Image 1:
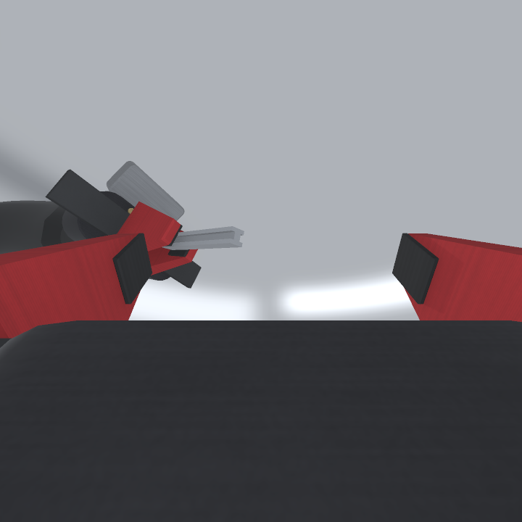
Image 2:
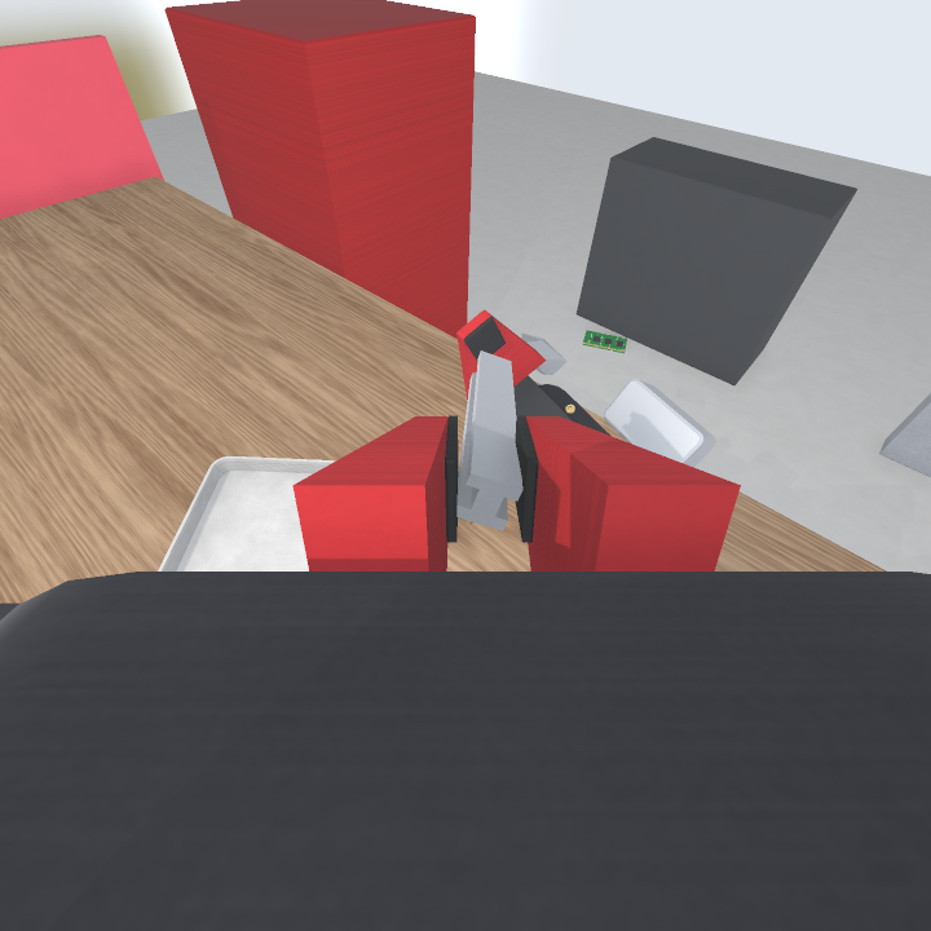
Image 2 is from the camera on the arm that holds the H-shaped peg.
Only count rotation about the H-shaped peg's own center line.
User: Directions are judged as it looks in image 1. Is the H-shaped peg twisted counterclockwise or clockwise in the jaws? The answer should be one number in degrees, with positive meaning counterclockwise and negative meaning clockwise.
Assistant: 19
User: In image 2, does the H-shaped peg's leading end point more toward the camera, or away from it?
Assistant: Away
